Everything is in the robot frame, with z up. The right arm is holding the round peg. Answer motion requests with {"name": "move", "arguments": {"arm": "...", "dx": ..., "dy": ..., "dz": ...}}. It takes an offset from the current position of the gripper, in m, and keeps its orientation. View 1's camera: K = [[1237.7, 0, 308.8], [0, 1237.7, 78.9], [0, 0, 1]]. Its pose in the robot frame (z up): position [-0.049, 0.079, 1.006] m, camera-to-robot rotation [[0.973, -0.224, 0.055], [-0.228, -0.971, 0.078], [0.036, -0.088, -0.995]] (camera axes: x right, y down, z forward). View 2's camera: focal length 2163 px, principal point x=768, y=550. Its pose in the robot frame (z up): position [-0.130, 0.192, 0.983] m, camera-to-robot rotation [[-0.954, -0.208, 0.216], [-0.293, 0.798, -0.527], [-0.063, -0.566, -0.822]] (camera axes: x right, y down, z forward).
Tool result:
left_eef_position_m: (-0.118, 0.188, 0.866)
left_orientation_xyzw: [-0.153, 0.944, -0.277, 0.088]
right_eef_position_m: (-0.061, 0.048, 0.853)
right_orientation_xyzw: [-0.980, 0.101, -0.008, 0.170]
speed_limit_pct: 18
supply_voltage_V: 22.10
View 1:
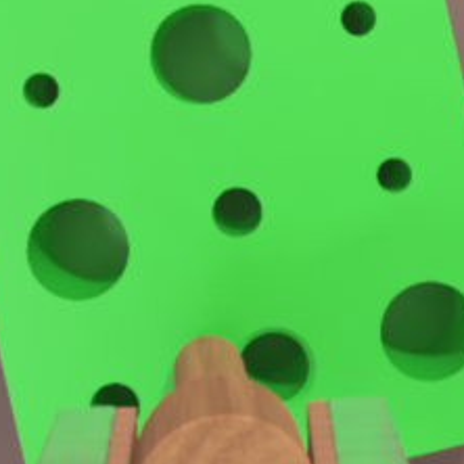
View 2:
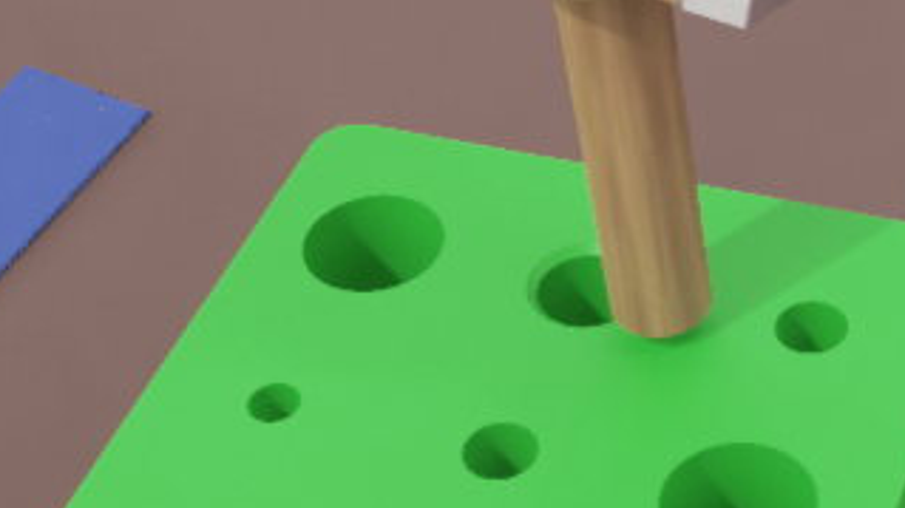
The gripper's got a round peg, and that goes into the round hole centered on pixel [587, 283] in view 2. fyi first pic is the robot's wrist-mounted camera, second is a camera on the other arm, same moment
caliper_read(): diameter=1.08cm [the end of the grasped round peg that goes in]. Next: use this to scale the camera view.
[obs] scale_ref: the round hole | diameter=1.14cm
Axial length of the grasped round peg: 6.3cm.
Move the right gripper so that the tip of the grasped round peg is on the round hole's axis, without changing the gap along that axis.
{"name": "move", "arguments": {"arm": "right", "dx": 0.010, "dy": -0.003, "dz": 0.000}}
